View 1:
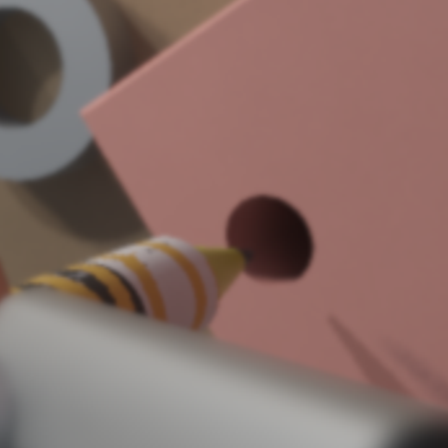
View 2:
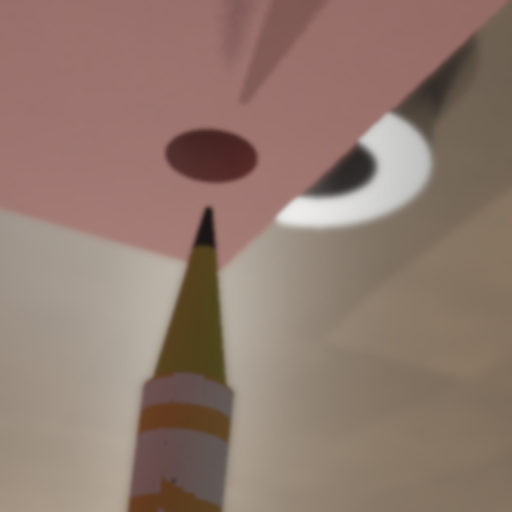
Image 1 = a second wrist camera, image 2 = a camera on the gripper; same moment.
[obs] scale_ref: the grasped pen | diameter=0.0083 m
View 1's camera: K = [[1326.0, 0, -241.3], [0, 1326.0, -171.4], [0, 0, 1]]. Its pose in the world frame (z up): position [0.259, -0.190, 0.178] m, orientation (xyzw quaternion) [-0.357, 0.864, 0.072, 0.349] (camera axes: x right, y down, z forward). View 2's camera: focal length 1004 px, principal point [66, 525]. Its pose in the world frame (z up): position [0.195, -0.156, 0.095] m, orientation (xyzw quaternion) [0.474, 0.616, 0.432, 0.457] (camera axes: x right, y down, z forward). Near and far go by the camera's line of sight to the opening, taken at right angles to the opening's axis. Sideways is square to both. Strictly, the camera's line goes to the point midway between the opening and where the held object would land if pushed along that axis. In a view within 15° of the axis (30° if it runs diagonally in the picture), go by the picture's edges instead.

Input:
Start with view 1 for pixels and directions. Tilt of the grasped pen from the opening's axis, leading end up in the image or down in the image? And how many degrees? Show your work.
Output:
Leading end at [249, 254]
20 mm back along its center line: [164, 290]
If it were straight, that would be at [161, 281]
The difference has a component of 9.0 px down in the image
At about 12.65 px/mm, that's 9.0 / 12.65 = 0.7 mm
Its rear end leans asin(0.7 / 20) = 2° that way, so its leading end points up in the image
Answer: 2° up
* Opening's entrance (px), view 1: [268, 240]
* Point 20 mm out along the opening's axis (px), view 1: [186, 264]
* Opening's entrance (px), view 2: [211, 157]
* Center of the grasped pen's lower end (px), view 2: [208, 208]
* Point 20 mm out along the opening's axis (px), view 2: [184, 352]
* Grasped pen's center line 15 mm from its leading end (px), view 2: [192, 356]
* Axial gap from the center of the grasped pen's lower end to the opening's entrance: 5.8 mm
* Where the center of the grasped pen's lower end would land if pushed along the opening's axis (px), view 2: [216, 153]
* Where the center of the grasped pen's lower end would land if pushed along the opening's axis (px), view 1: [271, 248]
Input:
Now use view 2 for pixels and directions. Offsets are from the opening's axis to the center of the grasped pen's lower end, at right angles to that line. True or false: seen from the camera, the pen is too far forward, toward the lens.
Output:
True
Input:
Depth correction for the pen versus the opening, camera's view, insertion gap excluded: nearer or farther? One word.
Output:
farther
